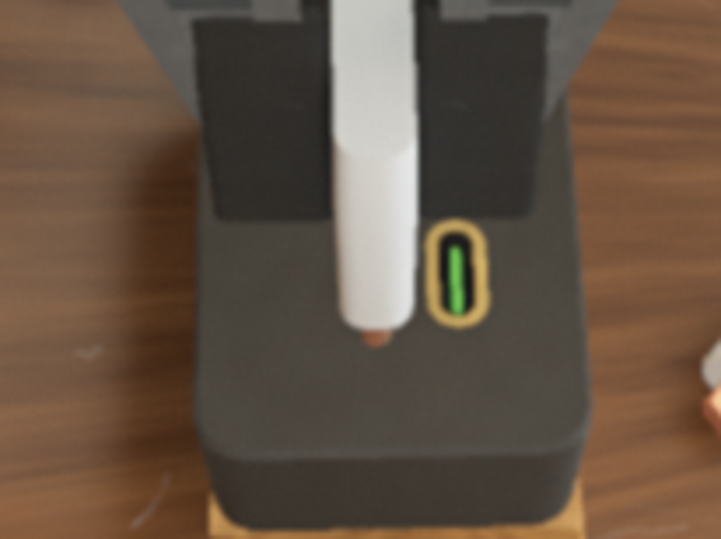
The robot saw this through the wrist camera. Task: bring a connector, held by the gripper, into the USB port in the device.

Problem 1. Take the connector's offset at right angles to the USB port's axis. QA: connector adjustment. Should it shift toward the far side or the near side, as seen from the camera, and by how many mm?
Far side, 8.4 mm
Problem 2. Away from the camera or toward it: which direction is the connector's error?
Toward the camera.
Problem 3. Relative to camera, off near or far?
Near
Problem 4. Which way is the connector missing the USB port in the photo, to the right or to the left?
It's missing it to the left.
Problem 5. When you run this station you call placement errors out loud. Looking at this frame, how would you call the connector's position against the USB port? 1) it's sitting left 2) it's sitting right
1
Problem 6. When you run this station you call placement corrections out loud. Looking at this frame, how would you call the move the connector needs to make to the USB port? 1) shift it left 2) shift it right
2
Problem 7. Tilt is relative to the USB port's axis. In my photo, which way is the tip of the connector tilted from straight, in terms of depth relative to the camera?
Away from the camera
